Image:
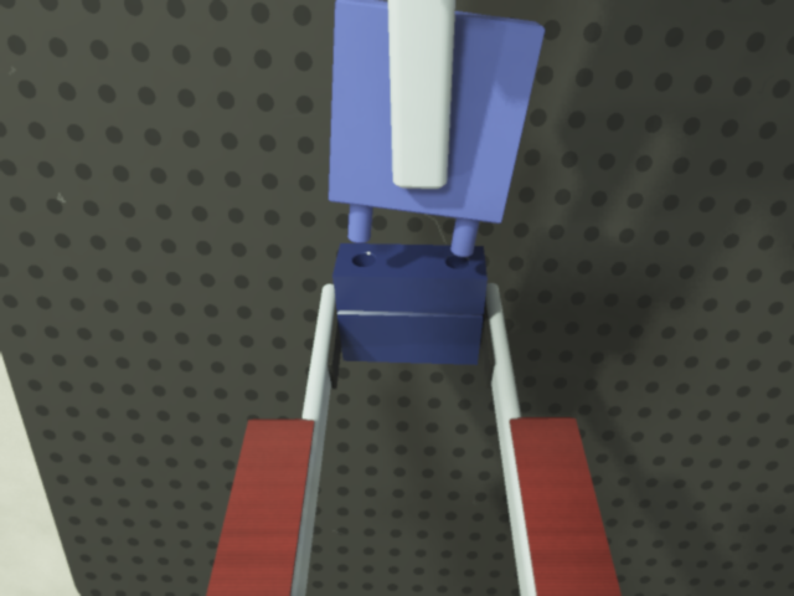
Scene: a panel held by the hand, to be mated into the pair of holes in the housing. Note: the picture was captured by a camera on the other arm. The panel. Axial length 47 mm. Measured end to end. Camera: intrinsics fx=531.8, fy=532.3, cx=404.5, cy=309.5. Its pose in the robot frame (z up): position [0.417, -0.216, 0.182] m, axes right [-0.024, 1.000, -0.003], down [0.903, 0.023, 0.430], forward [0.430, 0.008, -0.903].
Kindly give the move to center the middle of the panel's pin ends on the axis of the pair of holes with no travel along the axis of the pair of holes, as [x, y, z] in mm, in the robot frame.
[-2.3, 0.0, -7.8]

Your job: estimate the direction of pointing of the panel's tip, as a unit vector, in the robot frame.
[0.99, -0.09, -0.14]

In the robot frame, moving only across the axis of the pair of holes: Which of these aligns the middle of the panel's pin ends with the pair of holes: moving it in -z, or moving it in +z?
-z
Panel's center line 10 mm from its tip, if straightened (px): (410, 207)
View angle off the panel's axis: 64°
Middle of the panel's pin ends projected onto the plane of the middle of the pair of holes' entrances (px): (410, 280)
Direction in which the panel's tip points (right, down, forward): [-0.11, 0.83, 0.55]

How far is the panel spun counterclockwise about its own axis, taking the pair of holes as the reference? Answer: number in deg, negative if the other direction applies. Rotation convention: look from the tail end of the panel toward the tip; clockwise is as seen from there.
-2

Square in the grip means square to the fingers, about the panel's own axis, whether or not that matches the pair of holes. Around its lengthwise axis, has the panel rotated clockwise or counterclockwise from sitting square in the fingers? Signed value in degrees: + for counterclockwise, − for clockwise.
-1

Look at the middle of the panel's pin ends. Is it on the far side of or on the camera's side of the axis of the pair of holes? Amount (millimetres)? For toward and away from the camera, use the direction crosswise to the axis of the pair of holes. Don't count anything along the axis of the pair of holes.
Camera's side, 8.1 mm
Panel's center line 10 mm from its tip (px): (415, 204)

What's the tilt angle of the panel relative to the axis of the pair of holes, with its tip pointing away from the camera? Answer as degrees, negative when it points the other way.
-8

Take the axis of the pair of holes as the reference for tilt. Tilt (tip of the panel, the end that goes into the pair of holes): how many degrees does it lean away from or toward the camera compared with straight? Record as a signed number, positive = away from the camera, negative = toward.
-8°

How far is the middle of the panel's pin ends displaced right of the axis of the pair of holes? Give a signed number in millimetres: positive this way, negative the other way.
0.0

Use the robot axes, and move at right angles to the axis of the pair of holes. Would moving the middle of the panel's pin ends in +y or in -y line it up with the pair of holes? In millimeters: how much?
0.0 mm
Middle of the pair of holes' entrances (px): (410, 260)
